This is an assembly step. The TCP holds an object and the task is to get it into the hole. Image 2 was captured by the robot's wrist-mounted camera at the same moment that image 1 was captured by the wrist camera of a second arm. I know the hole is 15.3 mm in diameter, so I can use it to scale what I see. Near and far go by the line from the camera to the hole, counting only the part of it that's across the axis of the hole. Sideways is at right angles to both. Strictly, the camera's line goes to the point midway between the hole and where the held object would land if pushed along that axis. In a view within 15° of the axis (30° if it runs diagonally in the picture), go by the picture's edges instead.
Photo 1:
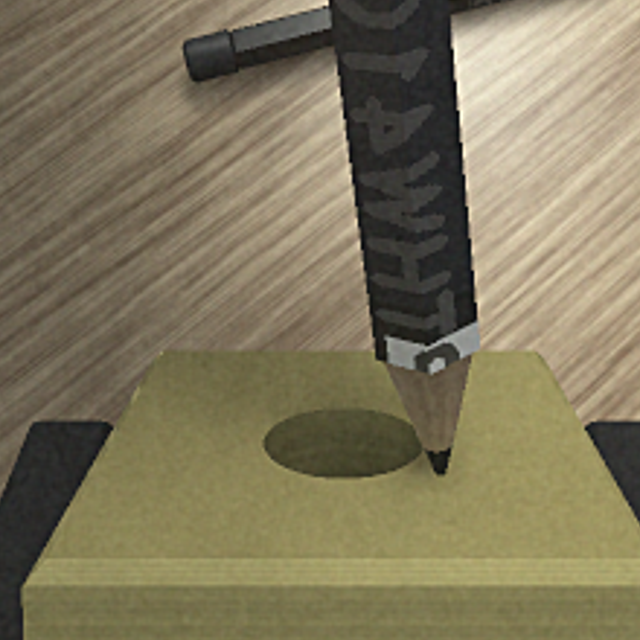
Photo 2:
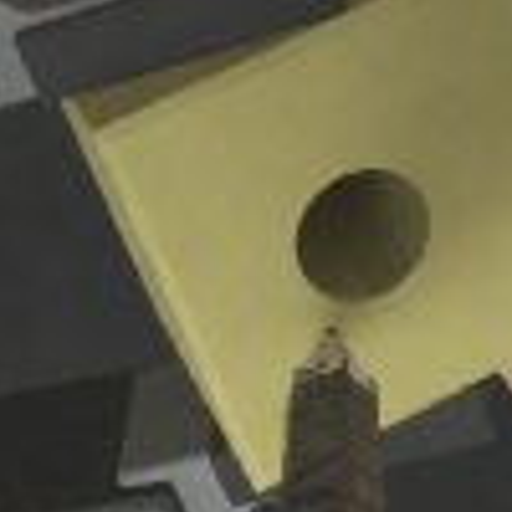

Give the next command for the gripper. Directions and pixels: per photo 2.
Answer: Swing the object's rear end 15.6° right and 11.7° away from the camera, pivoting on its leading end. Move the object 9 mm right and 6 mm towards the camera. Then push it straight in.

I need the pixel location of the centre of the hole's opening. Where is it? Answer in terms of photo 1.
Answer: (343, 440)

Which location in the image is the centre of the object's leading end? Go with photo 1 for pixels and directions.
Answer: (440, 471)

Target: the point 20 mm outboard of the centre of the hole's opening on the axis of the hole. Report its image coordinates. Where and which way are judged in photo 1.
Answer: (343, 231)

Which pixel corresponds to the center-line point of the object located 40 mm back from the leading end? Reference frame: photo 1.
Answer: (392, 47)

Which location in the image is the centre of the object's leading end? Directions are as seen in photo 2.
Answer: (331, 330)

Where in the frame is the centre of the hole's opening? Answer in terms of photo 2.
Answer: (363, 236)

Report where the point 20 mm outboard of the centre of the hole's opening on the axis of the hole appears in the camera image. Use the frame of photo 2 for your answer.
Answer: (436, 319)

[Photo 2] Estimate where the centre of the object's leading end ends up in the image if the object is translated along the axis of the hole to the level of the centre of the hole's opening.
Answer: (330, 329)

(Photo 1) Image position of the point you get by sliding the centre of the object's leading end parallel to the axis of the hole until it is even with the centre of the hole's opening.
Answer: (440, 475)

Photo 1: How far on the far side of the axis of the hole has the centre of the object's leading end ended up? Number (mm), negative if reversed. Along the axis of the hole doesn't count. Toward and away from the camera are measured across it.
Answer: -7
